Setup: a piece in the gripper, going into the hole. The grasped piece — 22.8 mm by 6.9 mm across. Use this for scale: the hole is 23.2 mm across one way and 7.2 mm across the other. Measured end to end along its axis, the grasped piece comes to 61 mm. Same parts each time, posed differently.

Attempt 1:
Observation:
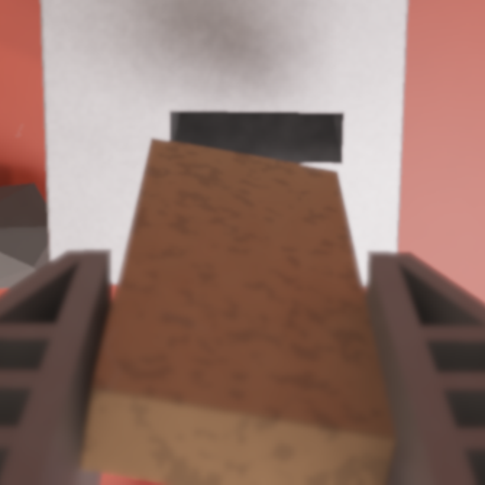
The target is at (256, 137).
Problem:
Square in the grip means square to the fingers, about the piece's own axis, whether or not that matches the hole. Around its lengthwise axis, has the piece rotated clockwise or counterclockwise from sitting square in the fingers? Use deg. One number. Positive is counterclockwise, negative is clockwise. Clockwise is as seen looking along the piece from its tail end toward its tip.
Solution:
-10

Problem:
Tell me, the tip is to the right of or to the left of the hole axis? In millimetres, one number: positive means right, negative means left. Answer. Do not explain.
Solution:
-2.0

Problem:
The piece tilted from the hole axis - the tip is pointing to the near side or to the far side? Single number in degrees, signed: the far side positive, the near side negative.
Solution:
0

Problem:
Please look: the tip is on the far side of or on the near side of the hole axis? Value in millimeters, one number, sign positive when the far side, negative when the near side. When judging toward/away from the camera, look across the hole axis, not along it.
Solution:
0.5

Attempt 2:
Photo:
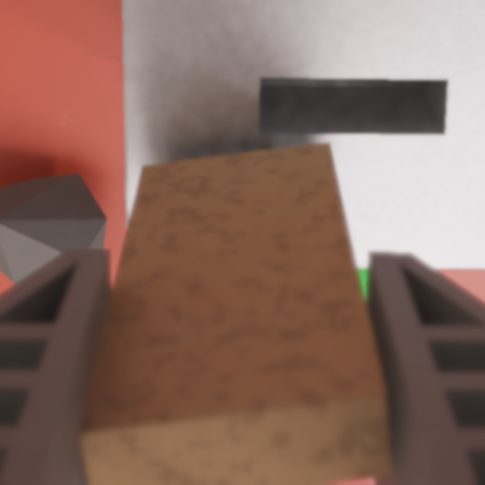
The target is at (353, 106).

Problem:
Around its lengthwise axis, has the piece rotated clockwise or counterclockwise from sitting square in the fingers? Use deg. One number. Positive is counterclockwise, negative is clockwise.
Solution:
8

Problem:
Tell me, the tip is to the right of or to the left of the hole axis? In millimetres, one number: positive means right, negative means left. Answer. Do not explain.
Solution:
-14.8

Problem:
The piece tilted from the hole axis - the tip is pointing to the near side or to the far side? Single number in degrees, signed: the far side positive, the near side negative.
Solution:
-1

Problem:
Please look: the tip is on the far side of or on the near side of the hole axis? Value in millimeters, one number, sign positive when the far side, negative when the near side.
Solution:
6.1

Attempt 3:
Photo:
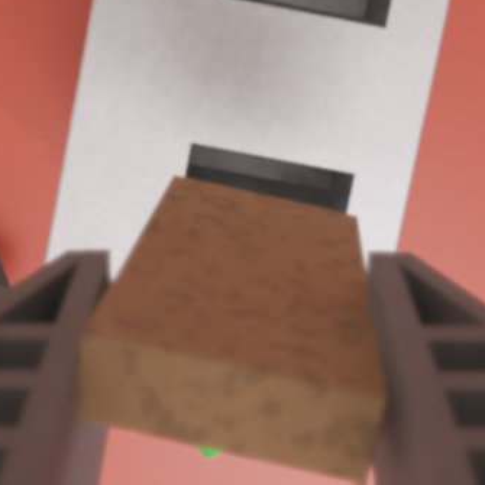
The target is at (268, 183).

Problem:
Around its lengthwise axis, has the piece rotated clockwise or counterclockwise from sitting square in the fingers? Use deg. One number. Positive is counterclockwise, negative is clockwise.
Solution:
-12

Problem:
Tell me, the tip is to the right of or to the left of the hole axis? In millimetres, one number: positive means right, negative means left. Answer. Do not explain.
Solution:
-2.1

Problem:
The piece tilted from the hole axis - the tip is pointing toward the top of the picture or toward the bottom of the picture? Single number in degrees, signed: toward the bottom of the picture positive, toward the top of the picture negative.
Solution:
0

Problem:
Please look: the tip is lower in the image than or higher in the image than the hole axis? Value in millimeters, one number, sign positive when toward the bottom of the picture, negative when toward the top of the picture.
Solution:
0.9

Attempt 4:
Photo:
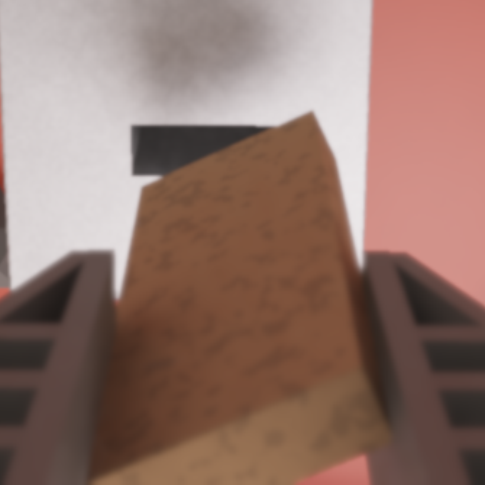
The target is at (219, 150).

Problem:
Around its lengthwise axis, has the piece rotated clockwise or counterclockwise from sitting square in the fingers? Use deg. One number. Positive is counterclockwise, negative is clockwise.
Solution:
26

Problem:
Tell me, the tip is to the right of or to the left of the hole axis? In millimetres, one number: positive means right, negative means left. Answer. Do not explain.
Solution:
2.4

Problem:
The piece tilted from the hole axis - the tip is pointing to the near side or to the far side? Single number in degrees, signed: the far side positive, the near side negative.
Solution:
0

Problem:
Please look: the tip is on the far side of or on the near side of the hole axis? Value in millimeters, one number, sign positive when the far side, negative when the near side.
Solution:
-1.8

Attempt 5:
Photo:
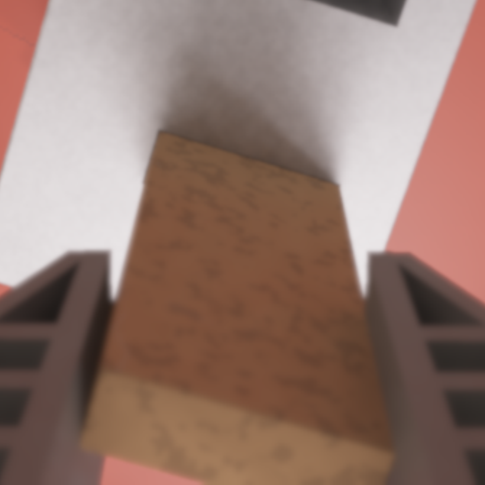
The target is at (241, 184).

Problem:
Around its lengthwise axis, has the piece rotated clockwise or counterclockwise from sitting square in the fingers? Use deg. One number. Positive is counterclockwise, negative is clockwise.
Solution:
-17

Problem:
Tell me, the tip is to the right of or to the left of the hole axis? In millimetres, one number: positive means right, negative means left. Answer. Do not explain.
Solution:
0.0

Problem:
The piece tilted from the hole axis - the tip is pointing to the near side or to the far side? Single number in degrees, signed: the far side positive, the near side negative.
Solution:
0

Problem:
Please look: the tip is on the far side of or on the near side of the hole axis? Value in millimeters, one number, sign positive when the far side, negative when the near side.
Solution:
-0.1

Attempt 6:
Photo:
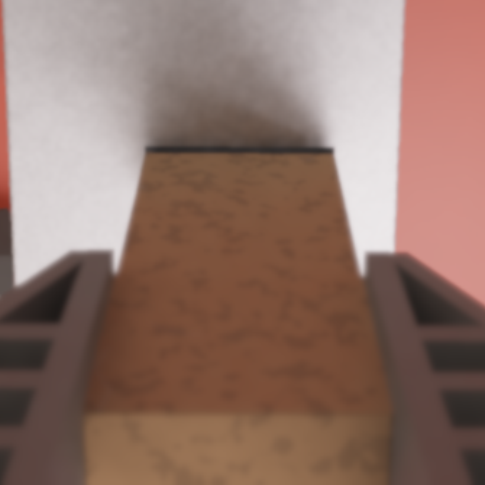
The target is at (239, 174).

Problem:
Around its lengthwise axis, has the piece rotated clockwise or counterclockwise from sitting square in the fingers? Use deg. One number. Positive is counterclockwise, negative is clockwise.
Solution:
0

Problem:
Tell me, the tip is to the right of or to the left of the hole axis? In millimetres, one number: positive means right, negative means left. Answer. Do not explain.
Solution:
0.0

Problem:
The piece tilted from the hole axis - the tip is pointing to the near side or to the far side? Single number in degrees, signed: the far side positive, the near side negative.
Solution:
0

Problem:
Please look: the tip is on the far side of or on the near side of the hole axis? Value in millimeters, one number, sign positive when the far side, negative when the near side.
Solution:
0.0

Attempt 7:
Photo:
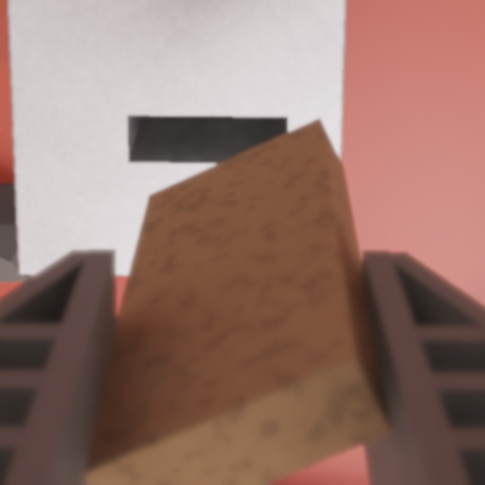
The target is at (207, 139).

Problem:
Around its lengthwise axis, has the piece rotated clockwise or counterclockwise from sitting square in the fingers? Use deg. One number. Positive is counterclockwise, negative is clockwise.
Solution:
26

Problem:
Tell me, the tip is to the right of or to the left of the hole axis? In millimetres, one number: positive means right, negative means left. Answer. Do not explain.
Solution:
5.4

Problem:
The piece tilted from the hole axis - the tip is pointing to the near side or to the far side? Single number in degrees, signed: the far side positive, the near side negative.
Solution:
0

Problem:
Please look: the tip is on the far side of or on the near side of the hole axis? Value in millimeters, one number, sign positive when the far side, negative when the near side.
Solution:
-4.6

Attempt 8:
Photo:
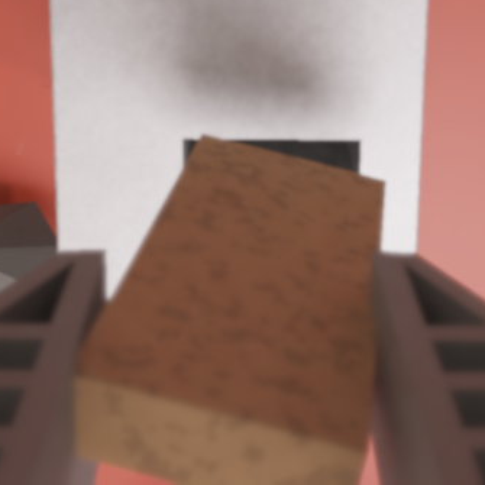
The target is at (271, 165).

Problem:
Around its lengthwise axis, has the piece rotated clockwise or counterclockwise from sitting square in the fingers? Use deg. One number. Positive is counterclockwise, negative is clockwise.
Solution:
-12

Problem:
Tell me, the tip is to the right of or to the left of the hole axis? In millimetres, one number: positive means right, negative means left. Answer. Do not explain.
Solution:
1.8

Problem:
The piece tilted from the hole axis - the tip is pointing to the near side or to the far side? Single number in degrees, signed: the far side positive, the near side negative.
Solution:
1

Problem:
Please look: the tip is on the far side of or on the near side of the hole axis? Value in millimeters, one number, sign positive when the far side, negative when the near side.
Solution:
-1.6
